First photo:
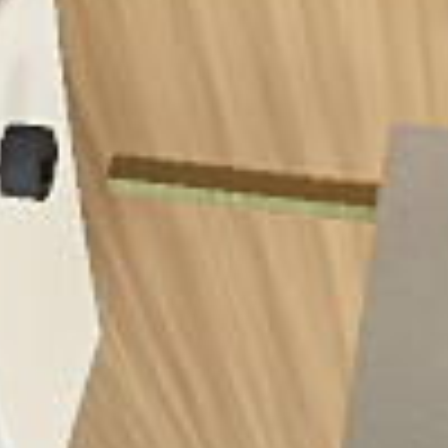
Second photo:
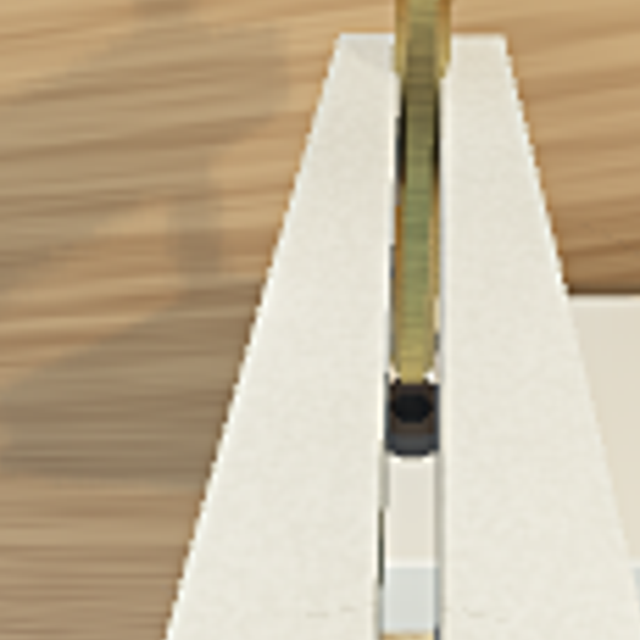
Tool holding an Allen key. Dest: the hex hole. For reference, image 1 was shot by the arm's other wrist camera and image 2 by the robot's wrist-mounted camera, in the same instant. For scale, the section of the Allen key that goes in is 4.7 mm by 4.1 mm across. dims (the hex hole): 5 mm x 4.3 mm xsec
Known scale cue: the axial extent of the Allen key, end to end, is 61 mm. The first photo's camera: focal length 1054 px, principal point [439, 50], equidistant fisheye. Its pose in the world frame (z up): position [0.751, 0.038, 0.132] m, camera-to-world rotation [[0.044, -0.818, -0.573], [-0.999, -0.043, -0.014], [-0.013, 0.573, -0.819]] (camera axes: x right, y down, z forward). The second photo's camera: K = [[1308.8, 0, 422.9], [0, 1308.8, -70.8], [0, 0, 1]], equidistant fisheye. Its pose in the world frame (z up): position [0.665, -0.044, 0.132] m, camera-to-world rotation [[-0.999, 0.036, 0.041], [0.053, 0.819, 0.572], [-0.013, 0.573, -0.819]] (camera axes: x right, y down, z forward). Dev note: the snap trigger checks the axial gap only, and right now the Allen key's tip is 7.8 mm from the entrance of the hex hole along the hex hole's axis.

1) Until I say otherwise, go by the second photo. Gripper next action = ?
It's lined up and straight, so push it straight in.
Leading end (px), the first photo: [111, 172]
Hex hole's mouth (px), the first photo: [46, 164]
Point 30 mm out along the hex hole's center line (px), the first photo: [307, 195]
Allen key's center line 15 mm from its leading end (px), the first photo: [242, 188]
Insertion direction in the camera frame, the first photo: [-0.99, -0.10, -0.06]
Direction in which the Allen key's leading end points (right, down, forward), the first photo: [-0.99, -0.10, -0.06]
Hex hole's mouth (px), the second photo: [411, 406]
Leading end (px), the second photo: [412, 367]
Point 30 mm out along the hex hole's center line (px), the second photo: [415, 232]
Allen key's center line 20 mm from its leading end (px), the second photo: [416, 247]
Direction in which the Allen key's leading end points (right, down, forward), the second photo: [-0.02, 0.82, 0.57]
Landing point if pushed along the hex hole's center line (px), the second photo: [411, 406]
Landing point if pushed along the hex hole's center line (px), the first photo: [46, 164]
